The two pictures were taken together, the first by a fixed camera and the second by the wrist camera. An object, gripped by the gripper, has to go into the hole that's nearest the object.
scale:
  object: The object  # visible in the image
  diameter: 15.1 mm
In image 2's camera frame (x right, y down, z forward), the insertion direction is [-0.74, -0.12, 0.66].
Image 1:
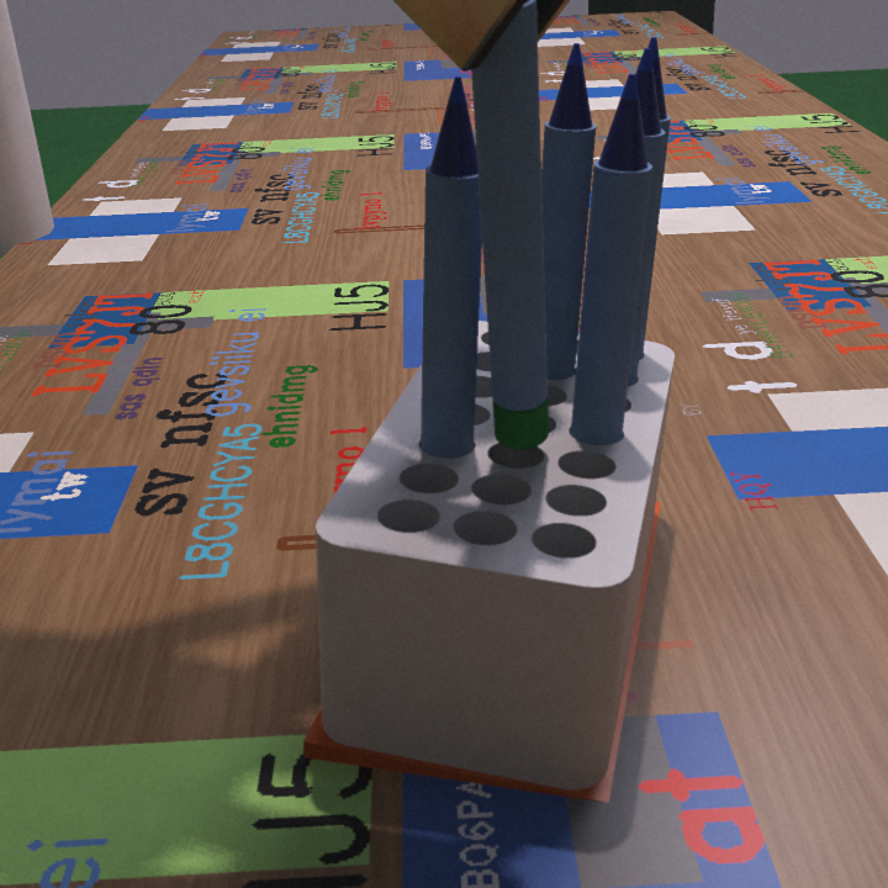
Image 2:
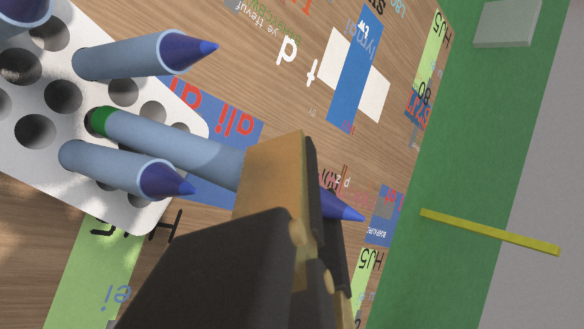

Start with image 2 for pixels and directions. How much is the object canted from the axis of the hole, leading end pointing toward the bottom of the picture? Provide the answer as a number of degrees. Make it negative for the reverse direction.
-8
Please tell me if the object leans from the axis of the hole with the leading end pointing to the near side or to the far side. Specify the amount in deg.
7° to the near side
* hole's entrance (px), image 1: x=516, y=454
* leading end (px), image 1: x=521, y=435
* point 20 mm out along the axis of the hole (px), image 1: x=520, y=390
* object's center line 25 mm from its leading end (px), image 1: x=518, y=361
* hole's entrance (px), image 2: x=101, y=122
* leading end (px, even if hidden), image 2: x=105, y=120
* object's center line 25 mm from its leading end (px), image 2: x=133, y=131
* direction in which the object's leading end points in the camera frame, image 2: [-0.80, -0.27, 0.54]
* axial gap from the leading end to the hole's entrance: 5.6 mm
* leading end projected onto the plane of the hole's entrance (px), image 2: x=100, y=119
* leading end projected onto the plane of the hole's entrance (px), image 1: x=520, y=453
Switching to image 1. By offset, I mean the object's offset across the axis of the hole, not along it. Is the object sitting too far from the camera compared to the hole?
Yes
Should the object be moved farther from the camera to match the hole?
No
